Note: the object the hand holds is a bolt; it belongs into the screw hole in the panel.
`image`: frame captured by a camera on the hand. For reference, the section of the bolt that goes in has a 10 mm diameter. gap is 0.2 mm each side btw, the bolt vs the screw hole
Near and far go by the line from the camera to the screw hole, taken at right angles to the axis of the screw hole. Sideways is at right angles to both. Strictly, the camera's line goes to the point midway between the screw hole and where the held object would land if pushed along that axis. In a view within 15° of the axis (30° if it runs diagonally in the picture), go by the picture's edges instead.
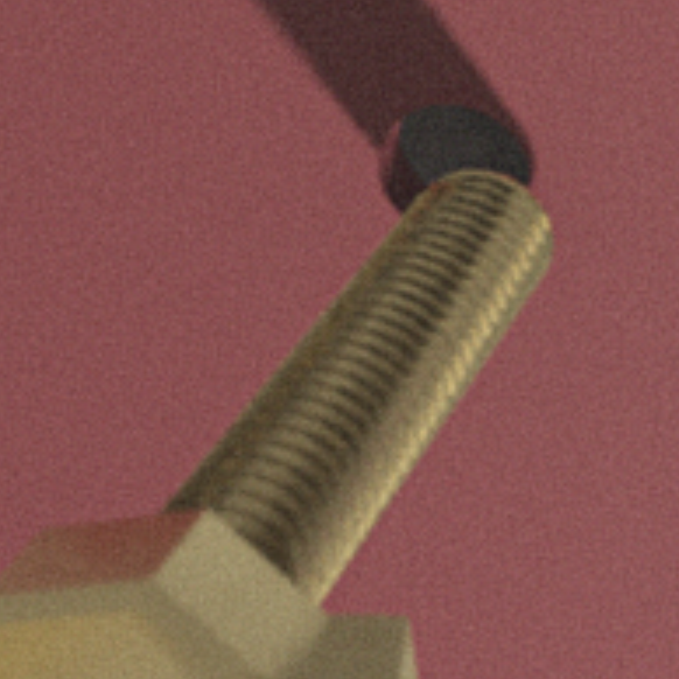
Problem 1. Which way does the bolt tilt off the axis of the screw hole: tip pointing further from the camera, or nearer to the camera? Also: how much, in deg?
nearer, 4 deg
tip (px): (486, 230)
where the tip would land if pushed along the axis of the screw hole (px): (497, 208)
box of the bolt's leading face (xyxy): [418, 167, 554, 290]

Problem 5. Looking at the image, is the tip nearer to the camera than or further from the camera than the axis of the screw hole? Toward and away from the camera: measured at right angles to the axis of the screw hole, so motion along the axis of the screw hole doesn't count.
further

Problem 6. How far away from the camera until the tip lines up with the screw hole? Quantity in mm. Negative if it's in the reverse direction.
-1.0
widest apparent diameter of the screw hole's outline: 155 px
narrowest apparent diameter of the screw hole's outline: 131 px
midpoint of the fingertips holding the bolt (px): (170, 660)
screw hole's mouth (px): (454, 172)
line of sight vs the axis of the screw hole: 29 deg

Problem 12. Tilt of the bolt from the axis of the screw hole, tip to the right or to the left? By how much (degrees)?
right, 5 deg

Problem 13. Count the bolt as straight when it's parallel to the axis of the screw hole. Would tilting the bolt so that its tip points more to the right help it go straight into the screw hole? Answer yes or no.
no
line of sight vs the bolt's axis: 34 deg
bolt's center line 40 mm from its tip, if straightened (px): (312, 556)
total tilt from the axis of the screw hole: 6 deg
